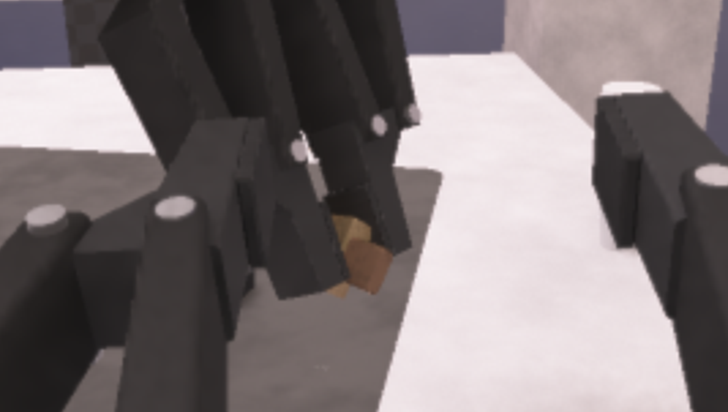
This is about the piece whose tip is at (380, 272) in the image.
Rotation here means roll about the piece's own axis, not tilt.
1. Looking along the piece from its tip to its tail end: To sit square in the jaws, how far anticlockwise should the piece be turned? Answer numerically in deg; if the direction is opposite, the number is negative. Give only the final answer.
32
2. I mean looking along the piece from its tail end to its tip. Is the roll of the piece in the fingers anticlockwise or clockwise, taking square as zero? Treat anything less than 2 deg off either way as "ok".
anticlockwise
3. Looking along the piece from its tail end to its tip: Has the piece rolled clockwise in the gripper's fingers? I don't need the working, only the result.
no
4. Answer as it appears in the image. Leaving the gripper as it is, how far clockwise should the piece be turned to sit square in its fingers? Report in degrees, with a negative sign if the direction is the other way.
-32
